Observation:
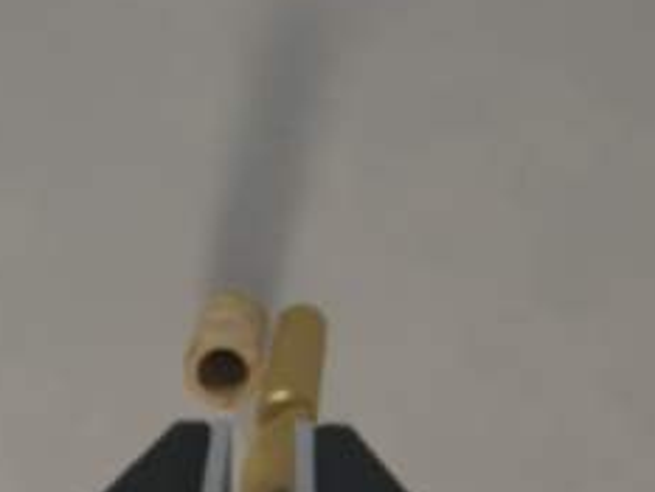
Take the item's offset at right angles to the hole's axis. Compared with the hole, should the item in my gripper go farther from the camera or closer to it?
It should go farther from the camera.
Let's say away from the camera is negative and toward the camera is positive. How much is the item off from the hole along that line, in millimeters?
+9.7 mm
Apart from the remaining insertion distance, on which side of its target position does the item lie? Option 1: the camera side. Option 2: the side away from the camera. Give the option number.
1
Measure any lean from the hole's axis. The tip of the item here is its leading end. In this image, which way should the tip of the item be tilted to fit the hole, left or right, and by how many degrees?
Left, 2.4 degrees
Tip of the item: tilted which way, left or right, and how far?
2.4° to the right
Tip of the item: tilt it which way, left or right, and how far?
2.4° to the left
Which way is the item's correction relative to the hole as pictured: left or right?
Left
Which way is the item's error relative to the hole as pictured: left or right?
Right
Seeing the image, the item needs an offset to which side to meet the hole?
The left
